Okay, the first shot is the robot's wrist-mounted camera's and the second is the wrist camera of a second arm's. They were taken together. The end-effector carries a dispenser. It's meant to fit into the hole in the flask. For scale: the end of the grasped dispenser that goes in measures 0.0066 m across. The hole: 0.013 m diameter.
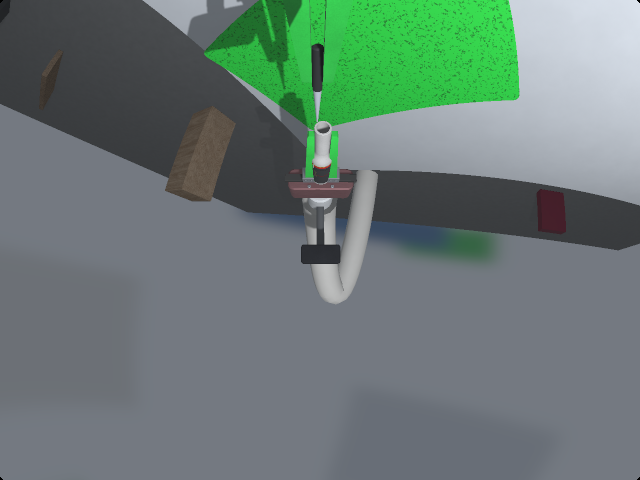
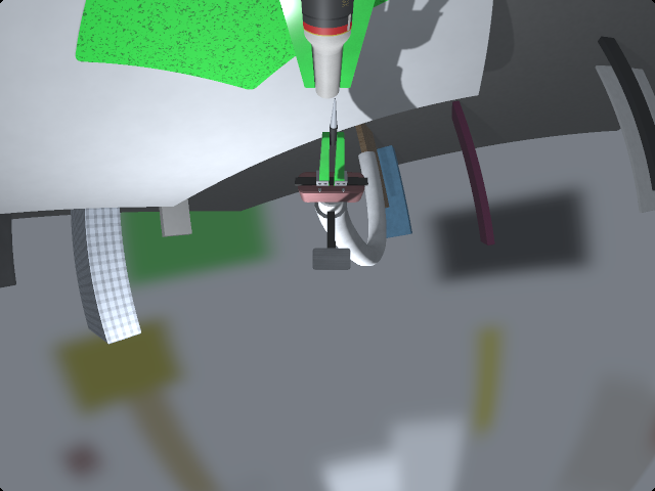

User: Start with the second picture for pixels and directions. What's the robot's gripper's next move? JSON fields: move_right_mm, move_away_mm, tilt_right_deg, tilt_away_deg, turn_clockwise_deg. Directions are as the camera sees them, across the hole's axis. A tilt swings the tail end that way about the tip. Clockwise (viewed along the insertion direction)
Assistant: {"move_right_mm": -5.7, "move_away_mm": 0.4, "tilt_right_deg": 0, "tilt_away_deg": 0, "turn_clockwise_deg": 0}
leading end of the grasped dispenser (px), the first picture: x=317, y=121
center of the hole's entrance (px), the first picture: x=323, y=127
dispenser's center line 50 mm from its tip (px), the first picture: x=317, y=86
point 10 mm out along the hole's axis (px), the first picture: x=323, y=122
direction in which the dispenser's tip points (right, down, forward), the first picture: [-0.01, 0.11, 0.99]
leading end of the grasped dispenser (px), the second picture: x=334, y=98
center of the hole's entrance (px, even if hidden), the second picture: x=327, y=89
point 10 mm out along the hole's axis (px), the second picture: x=327, y=96
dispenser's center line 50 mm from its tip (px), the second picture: x=333, y=126
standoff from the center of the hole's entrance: 11.9 mm
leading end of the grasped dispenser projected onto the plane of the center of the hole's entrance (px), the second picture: x=335, y=90
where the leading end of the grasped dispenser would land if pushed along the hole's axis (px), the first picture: x=317, y=128
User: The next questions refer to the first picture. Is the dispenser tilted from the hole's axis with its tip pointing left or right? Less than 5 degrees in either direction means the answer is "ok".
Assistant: ok
